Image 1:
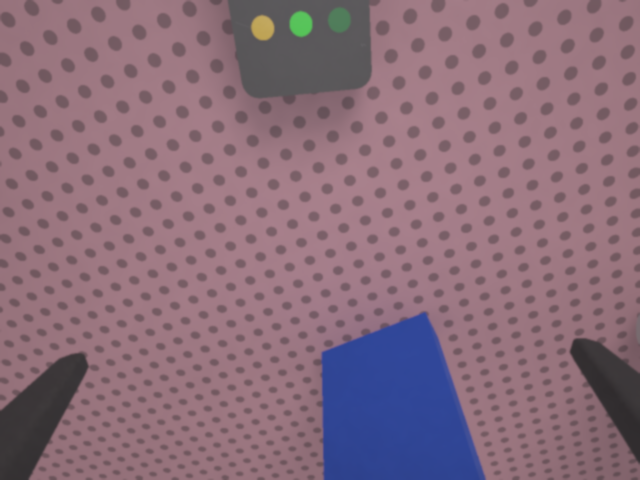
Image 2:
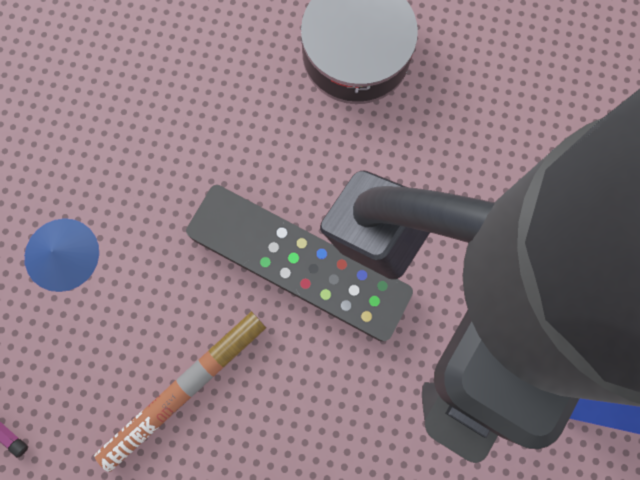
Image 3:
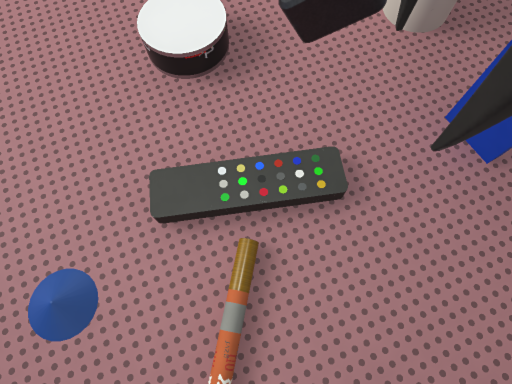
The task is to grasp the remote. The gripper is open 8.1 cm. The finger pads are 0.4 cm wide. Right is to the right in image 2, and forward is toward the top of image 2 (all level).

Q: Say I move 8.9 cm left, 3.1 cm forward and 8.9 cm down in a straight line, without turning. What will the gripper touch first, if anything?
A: Nothing
